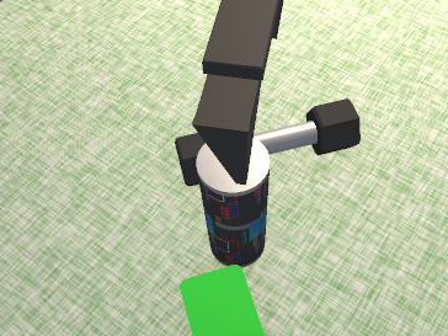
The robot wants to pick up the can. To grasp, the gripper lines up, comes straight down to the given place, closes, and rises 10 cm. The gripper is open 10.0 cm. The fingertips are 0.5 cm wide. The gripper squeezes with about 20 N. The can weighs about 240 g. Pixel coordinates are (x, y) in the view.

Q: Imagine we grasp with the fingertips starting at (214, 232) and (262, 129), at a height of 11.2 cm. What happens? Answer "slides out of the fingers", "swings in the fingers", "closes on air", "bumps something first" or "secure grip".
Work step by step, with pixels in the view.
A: Way in: clear.
The fingers overlap it by 2.2 cm from their tips.
Width at the pads: 5.2 cm
Once gripped, the pads press on it about 5° from head-on.
Weight: about 240 g
Center of mass: (235, 208), 0.4 cm horizontally from the middle of where it's gripped
The pads can hold that.
Answer: secure grip
